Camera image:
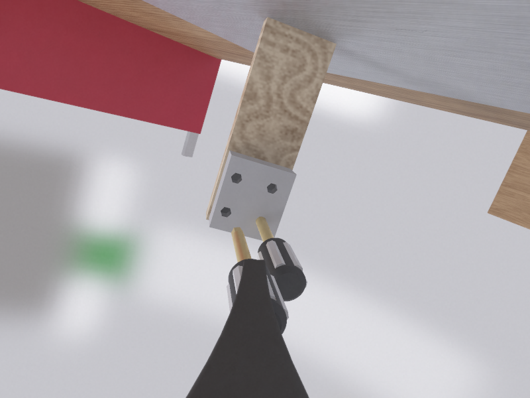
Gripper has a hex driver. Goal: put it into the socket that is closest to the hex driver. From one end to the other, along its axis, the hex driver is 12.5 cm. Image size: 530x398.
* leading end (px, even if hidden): x=237, y=232
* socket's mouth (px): x=225, y=212
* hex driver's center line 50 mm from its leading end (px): x=244, y=258
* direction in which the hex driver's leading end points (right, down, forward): [-0.15, -0.25, 0.96]
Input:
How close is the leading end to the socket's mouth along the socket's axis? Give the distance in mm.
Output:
Unclear at this size: roughly 21 to 54 mm. A closer look would help.
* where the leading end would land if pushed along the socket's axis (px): x=233, y=214
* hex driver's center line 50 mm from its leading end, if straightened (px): x=243, y=260
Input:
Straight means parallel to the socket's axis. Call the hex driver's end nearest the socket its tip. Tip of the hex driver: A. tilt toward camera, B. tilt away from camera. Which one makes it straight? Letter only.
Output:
A
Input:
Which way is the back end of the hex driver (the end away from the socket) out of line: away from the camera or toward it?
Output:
Toward it
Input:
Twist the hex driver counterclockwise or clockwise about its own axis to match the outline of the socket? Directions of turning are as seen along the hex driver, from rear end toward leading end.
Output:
clockwise
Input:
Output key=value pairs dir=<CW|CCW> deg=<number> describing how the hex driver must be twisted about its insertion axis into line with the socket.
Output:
dir=CW deg=19
